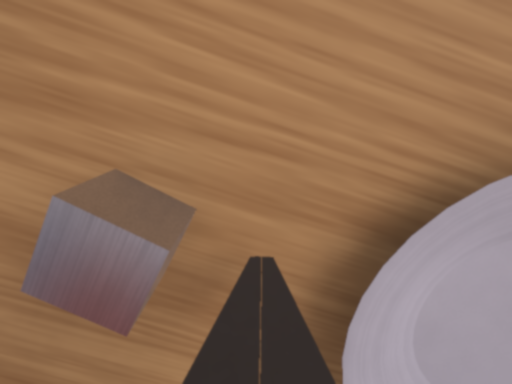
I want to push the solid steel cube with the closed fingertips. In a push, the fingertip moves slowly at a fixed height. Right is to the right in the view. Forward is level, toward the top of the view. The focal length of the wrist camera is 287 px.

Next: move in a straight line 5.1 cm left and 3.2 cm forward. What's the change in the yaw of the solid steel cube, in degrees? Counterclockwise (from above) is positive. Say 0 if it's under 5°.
58
